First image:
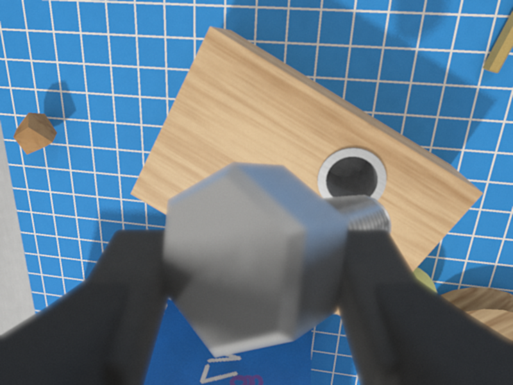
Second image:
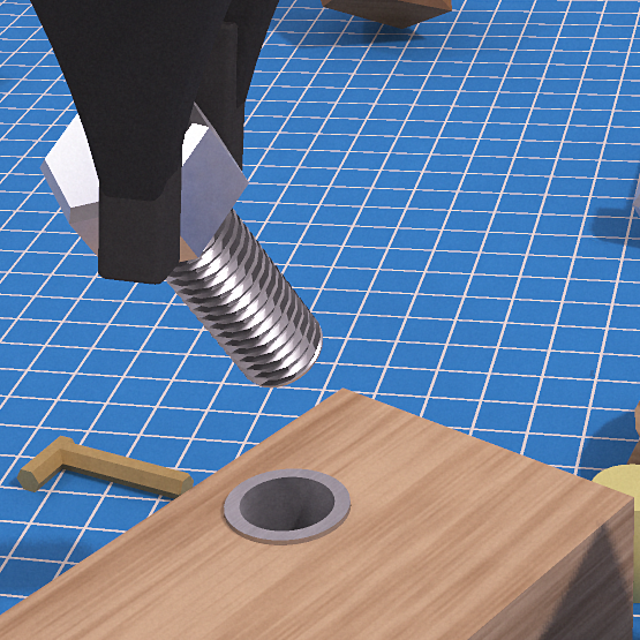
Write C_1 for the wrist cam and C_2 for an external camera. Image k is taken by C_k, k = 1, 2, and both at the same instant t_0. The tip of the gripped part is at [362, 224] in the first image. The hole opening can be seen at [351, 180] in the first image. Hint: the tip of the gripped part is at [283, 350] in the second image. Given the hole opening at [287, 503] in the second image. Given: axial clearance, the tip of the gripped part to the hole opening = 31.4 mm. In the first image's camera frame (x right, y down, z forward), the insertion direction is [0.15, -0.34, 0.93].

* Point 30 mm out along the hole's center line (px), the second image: [274, 357]
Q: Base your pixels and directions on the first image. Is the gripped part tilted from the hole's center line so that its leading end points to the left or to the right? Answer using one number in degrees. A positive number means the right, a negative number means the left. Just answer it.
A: 20
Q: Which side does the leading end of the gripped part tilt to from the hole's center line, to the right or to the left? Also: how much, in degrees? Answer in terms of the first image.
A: 20 deg right
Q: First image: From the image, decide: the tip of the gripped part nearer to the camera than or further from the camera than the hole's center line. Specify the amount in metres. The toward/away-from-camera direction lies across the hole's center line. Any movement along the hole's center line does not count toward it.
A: 0.0016 m further
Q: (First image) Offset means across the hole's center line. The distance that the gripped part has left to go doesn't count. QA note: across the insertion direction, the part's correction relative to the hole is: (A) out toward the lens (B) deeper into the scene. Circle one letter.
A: A
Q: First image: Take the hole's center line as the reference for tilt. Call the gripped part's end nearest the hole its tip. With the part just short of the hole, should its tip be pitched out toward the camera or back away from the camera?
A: Out toward the camera
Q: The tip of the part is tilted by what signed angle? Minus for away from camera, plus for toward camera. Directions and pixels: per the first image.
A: -25°
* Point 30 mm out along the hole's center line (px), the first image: [361, 217]
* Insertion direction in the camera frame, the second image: [0.07, 0.88, 0.46]
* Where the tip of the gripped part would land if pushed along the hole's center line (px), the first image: [351, 185]
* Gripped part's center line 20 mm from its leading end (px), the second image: [232, 286]
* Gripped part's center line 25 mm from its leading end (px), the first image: [321, 235]
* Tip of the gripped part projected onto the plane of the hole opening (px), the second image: [296, 503]
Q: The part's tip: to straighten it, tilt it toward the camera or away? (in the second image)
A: Toward, by 24°.
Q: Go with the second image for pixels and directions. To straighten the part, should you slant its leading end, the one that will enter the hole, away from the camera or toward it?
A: toward
